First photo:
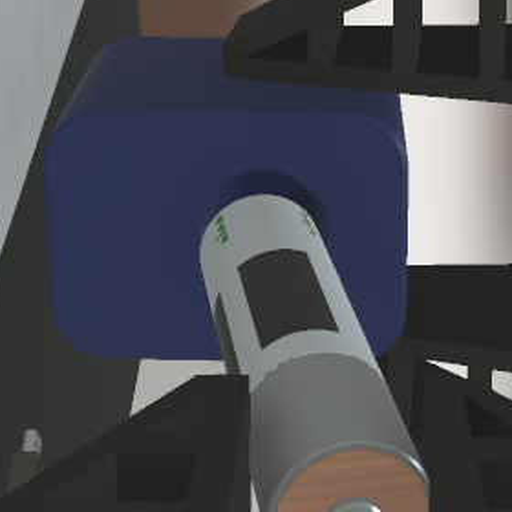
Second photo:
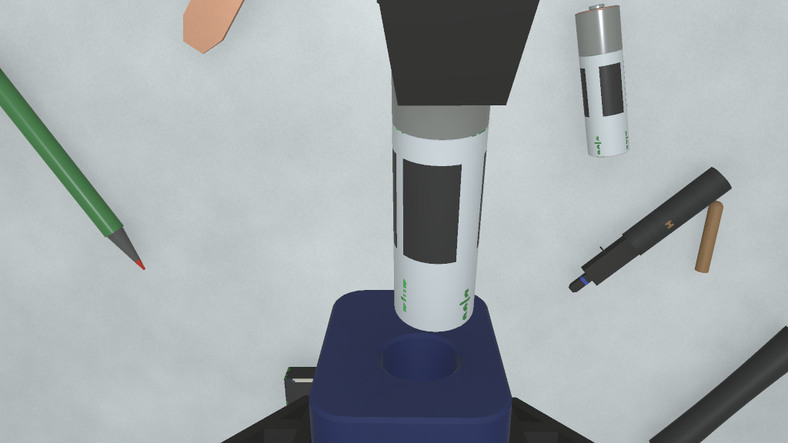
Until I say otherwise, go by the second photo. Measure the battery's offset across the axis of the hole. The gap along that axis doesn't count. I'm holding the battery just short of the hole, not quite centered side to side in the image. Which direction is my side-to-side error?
Rightward.

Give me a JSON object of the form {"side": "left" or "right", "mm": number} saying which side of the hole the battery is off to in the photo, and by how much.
{"side": "right", "mm": 2.4}

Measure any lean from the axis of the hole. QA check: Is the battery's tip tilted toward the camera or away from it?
The tip is tilted 12.0° away from the camera.
